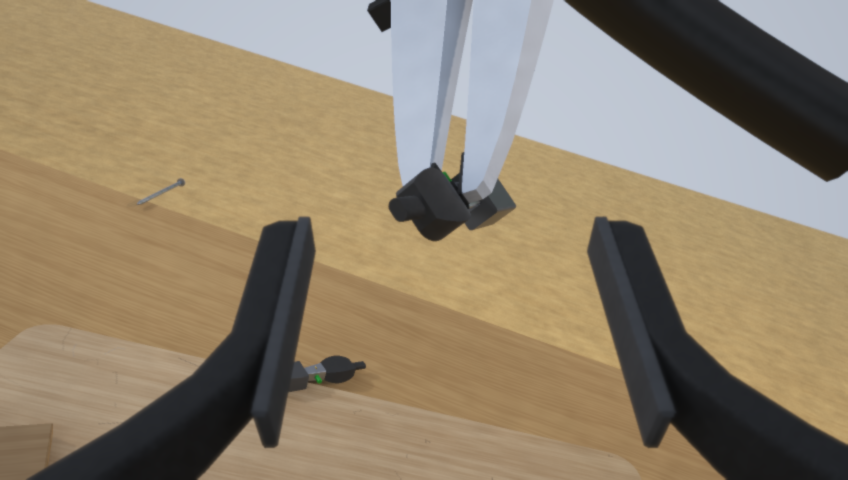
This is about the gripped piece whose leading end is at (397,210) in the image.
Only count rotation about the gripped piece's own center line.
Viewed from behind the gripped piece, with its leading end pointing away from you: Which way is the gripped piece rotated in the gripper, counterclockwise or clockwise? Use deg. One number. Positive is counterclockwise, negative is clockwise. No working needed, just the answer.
-19
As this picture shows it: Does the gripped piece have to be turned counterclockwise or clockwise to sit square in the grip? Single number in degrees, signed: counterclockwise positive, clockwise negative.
-19
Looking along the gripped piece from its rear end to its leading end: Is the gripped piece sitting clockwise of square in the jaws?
yes
